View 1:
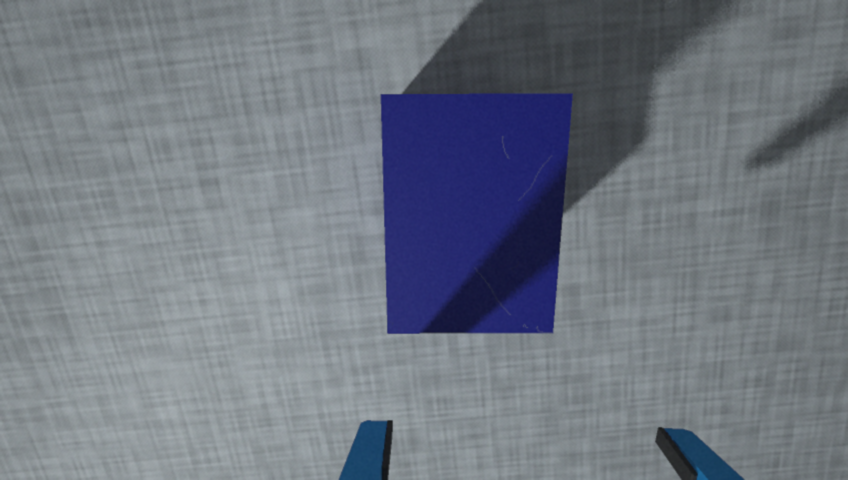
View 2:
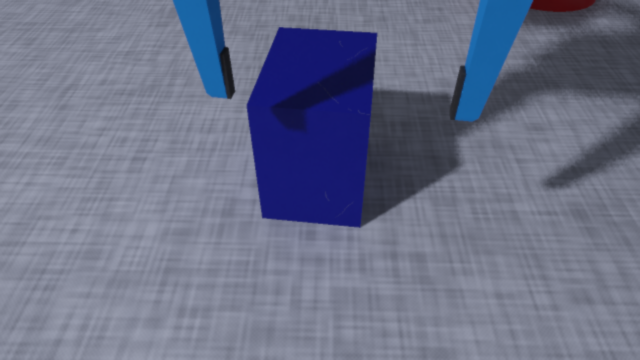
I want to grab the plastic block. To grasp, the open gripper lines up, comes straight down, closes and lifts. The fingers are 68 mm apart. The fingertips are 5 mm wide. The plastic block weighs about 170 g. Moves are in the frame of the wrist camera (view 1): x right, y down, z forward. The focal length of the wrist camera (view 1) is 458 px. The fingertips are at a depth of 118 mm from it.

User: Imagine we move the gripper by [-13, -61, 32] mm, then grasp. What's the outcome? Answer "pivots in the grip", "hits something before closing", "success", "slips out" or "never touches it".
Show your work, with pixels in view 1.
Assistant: Open fingertips: [359, 201] and [566, 207]
Their height above the table: 33 mm
Way in: clear.
The fingers overlap it by 31 mm from their tips.
Width at the pads: 46 mm
Once gripped, the pads press on it head-on.
Weight: about 170 g
Center of mass: [463, 199], 2 mm horizontally from the middle of where it's gripped
The pads can hold that.
Answer: success

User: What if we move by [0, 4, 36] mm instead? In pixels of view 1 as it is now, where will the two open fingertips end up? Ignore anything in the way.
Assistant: [400, 396] and [601, 401]

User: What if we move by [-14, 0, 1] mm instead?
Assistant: [340, 425] and [601, 432]
